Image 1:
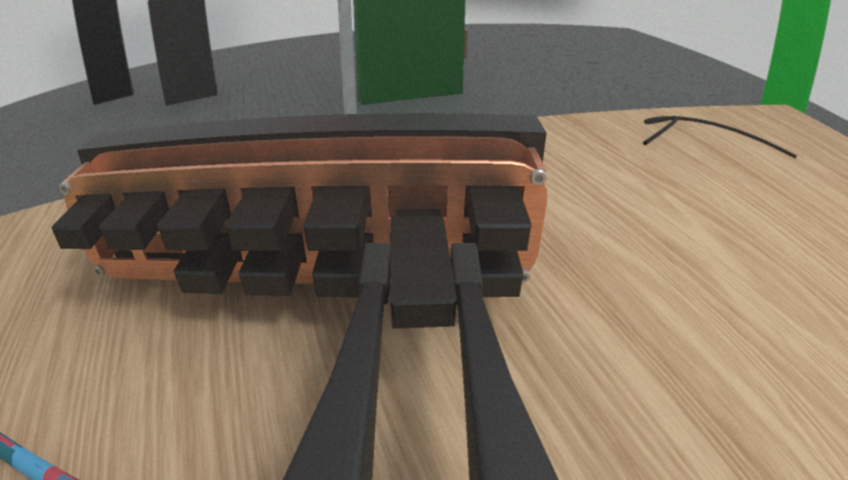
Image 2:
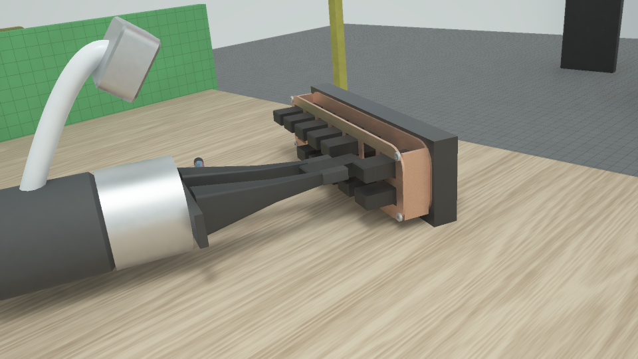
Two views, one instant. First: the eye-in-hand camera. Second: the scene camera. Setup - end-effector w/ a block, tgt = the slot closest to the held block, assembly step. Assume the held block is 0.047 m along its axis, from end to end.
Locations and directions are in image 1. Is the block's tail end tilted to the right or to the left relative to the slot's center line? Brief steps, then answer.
Tip at (416, 227)
30 mm back along its center line: (420, 278)
If it were straight, that would be at (416, 278)
The difference has a component of 4.5 px to the right
At about 3.09 px/mm, that's 4.5 / 3.09 = 1.5 mm
Its tail end leans asin(1.5 / 30) = 3° that way, so its tip points to the left
So: right
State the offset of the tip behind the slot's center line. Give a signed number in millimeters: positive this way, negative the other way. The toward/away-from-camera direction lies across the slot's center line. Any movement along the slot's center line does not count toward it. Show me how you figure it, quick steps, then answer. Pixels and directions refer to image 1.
Image 1: tip at (416, 227), slot at (417, 202)
Image 2: tip at (358, 163), slot at (368, 154)
Let g be the gap along the axis, d the offset away from image 1's camera, and s the offset to the right in image 1
s ≈ -0.2 mm
In image 1 it looks 9.4 mm out along the axis: 0.51 g + 0.86 d = 9.4
In image 2 it looks 9.4 mm out along the axis: 0.9 g + 0.17 d - 0.4 s = 9.4
Solving: g = 9.3 mm, d = 5.4 mm
So: 5.4
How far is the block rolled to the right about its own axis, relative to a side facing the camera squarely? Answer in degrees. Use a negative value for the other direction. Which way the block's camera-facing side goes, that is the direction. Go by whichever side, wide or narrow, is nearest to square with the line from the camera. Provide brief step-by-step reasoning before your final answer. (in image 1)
Across its tip, its midline runs from (393, 228) to (439, 227)
Square to the camera, that would run from (394, 229) to (439, 225)
So it's rolled about 3° to the right
So: 3
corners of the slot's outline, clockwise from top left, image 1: (387, 185), (448, 185), (447, 219), (388, 219)
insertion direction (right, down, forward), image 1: [0.00, -0.57, 0.82]
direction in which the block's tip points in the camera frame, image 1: [-0.05, -0.57, 0.82]
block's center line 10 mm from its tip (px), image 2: (347, 165)
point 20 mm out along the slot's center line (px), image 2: (346, 159)
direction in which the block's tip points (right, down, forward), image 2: [0.89, -0.23, 0.40]
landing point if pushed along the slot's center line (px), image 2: (369, 160)
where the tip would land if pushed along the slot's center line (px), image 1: (417, 214)
